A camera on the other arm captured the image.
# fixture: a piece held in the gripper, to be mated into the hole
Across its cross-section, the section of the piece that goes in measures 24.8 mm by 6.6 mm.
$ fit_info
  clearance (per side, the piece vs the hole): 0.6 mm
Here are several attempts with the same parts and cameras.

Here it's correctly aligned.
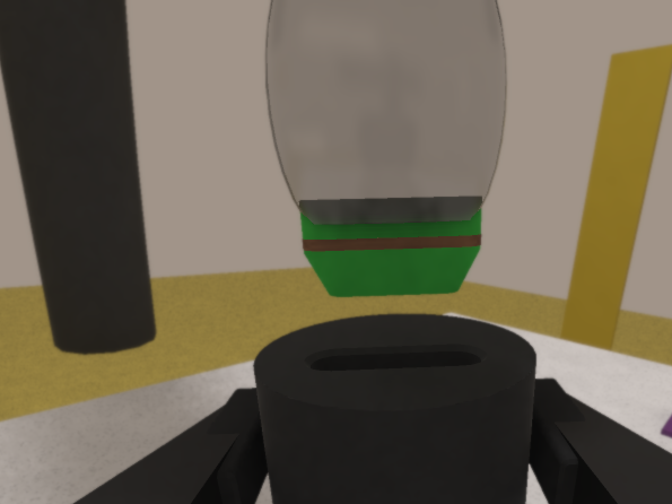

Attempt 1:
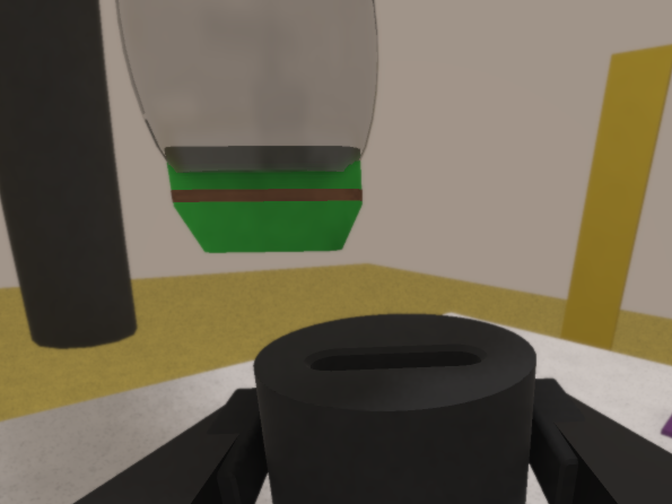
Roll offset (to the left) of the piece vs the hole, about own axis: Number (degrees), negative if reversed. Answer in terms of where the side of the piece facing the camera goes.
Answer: -0.3
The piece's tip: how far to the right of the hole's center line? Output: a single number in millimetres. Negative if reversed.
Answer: -16.3
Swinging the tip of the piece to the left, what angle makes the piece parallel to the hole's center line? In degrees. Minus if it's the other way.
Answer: -0.9
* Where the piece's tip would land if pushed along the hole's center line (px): (287, 360)
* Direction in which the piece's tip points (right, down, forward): [0.01, 0.96, 0.29]

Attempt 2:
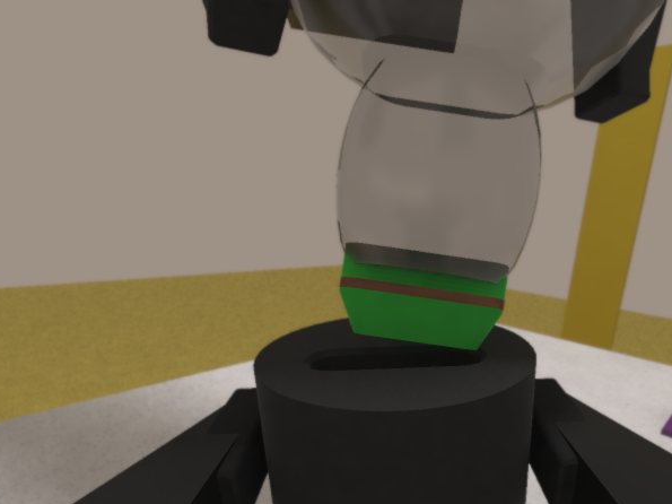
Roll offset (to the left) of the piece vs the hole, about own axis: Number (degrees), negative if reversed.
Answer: 2.9
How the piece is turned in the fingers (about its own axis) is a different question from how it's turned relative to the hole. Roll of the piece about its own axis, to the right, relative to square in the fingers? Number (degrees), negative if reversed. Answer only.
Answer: -25.1
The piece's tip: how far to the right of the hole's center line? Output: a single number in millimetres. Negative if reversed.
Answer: 2.9
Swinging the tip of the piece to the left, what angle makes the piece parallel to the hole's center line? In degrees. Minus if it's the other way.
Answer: -9.5
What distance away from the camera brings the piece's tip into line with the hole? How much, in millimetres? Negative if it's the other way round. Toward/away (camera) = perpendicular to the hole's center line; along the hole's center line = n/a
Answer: -0.2
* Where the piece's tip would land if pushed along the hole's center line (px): (415, 355)
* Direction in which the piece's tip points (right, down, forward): [-0.14, 0.99, 0.02]
